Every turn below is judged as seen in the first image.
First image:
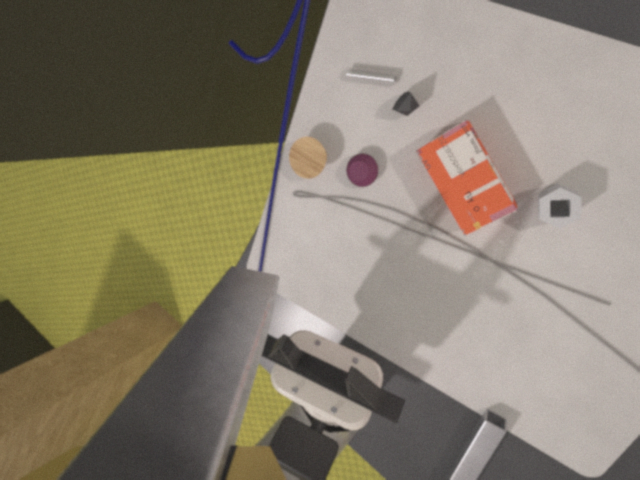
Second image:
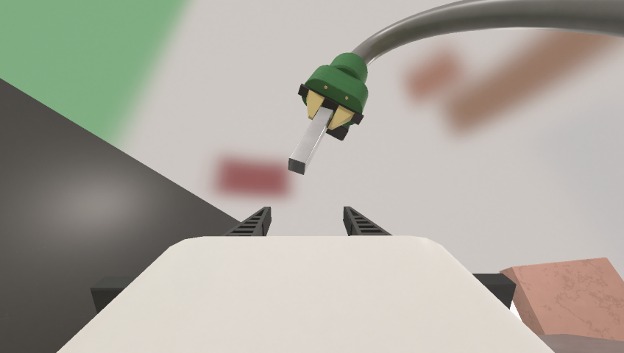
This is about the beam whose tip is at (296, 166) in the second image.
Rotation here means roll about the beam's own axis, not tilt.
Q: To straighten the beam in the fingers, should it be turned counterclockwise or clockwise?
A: counterclockwise

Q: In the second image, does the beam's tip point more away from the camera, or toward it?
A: toward

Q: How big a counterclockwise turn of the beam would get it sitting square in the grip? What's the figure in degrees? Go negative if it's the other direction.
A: +12
